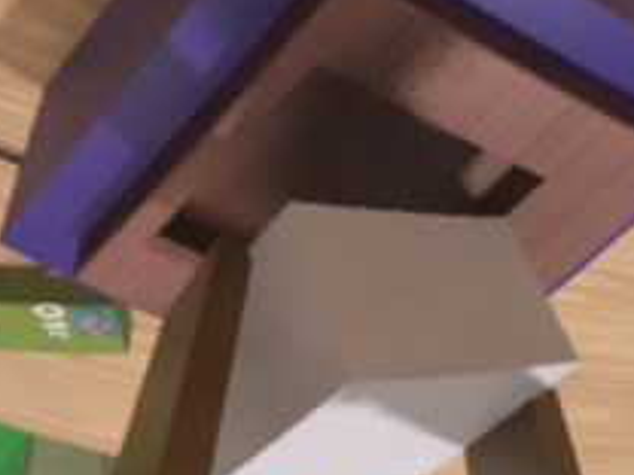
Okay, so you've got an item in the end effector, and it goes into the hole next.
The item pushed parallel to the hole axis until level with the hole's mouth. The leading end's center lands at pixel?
(331, 231)
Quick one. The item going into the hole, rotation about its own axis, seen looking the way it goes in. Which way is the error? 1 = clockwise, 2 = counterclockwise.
2
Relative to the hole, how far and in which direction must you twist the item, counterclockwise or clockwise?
Twist it 6.1° clockwise.
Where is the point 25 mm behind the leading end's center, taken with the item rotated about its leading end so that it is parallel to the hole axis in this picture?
(345, 406)
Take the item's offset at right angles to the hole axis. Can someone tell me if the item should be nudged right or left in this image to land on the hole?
It should be nudged right.
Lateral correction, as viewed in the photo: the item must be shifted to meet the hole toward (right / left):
Right
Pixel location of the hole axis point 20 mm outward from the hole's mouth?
(358, 301)
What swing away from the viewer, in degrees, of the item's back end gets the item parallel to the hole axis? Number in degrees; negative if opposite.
-12.5
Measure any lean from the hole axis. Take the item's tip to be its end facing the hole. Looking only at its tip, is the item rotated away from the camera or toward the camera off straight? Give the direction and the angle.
Toward the camera, 12.5°
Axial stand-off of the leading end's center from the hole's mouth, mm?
12.2 mm
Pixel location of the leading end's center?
(335, 283)
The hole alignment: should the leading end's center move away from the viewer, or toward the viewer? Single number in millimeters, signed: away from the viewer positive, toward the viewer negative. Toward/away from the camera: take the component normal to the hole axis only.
-4.4
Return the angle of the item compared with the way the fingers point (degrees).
34.2 degrees
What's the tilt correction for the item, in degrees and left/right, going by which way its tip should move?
13.0° right
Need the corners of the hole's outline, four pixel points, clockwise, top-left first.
(317, 61), (547, 178), (375, 326), (154, 233)
